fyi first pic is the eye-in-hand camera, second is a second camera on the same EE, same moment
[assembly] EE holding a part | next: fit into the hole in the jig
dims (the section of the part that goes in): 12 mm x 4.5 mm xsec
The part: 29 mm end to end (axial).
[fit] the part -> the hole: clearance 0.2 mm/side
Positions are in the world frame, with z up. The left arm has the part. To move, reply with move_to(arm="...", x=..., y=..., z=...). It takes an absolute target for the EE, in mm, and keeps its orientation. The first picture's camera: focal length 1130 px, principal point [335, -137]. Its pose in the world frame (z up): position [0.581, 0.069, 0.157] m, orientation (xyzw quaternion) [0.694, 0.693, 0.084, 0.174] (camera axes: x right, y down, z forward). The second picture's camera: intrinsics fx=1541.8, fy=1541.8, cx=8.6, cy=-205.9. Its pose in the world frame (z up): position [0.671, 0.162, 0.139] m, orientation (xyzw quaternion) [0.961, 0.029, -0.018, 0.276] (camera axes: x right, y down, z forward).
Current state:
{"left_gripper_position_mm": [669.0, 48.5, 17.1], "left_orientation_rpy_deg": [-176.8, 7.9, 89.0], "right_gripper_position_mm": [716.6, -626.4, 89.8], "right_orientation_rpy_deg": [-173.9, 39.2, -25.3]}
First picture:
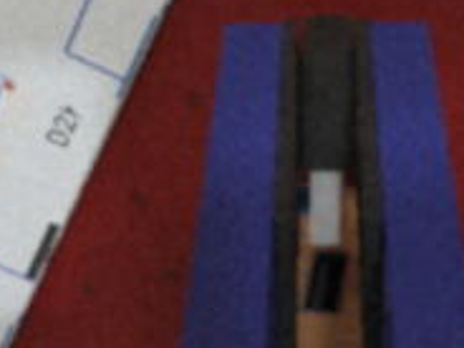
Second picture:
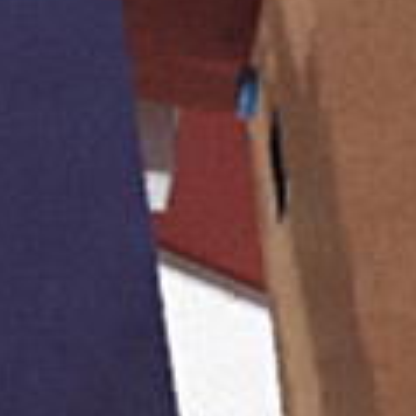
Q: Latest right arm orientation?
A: [-173.9, 39.2, -25.3]
